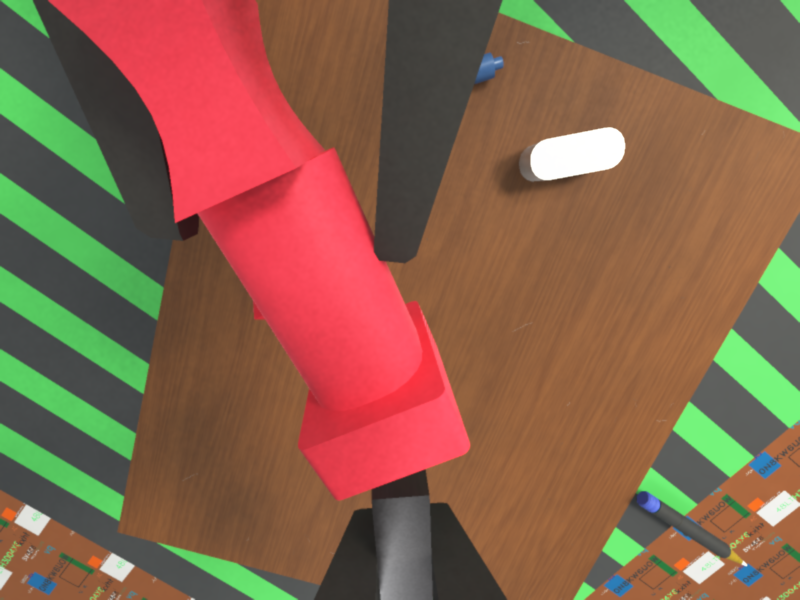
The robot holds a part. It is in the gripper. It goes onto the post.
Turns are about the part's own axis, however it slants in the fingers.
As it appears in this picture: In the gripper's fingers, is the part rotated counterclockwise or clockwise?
counterclockwise

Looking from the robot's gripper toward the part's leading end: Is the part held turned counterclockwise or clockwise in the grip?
counterclockwise

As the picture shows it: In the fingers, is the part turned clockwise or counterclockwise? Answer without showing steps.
counterclockwise

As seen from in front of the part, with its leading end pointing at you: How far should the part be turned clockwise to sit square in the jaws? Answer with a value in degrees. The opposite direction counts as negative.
-8
